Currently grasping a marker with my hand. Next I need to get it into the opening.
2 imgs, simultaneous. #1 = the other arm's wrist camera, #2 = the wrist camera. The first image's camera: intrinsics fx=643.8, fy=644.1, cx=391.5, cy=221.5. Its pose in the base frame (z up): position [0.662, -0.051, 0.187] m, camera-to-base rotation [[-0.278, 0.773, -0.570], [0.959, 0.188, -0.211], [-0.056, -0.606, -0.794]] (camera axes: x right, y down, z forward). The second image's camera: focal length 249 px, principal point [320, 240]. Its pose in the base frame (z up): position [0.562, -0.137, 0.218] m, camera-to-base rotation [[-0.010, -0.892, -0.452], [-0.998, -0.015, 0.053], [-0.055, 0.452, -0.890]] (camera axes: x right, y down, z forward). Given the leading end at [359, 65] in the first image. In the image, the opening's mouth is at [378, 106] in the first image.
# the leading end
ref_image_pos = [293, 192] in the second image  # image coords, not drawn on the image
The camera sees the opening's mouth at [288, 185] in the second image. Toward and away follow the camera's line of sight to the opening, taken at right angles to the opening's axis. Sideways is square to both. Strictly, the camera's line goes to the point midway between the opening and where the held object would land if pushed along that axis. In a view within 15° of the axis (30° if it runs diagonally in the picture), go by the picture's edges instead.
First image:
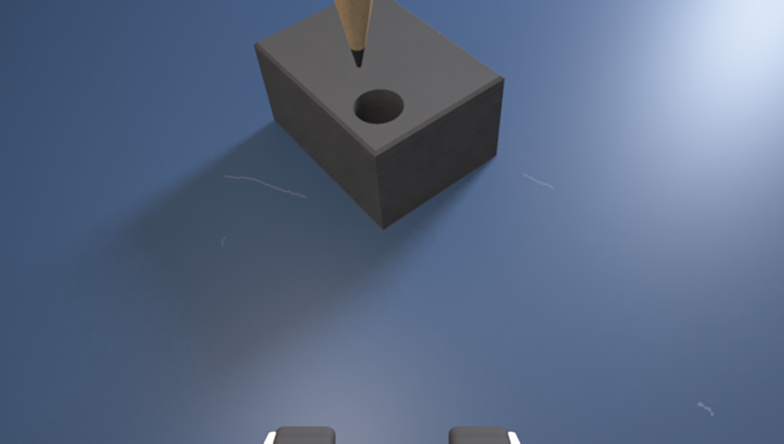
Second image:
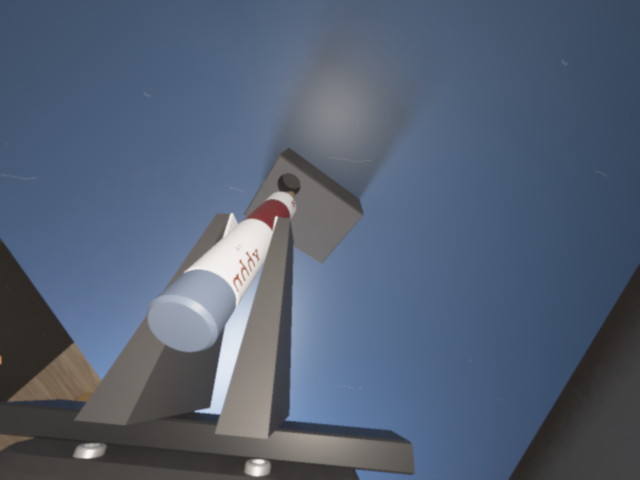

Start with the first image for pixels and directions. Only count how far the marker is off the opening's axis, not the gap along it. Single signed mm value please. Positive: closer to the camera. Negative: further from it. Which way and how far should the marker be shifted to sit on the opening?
3
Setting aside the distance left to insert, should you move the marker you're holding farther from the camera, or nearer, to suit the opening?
Nearer
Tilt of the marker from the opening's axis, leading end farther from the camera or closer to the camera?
farther
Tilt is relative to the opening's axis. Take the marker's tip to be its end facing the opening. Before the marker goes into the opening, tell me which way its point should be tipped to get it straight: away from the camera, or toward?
Toward
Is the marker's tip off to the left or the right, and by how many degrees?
The left, 1.7°
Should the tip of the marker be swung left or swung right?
It should be swung right.
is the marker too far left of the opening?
yes
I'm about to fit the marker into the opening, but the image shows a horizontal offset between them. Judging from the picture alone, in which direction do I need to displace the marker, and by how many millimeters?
Right, 5 mm.
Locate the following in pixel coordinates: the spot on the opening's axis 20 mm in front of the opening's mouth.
[373, 55]
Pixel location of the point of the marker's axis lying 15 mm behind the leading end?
[355, 25]
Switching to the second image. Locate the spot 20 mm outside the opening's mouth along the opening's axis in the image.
[283, 193]
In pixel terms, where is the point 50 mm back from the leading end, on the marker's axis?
[272, 217]
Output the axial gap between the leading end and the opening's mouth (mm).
14 mm
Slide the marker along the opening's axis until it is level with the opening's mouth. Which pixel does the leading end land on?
[296, 186]
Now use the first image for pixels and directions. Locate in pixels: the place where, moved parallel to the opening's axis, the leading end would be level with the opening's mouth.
[363, 101]
